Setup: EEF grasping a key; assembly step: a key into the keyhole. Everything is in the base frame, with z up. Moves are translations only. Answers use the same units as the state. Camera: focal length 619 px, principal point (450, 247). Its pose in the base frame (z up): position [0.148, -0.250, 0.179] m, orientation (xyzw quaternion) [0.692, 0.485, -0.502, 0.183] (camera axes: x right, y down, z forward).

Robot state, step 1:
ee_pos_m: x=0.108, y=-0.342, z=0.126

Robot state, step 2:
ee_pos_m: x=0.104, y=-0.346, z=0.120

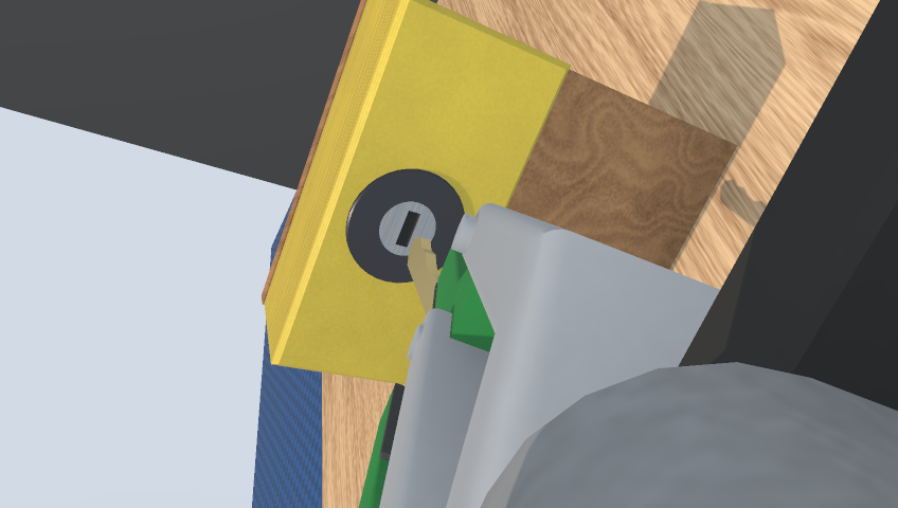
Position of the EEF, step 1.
x=0.108, y=-0.342, z=0.126
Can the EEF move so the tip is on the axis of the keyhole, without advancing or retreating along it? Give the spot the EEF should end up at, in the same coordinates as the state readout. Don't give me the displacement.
x=0.104, y=-0.346, z=0.120
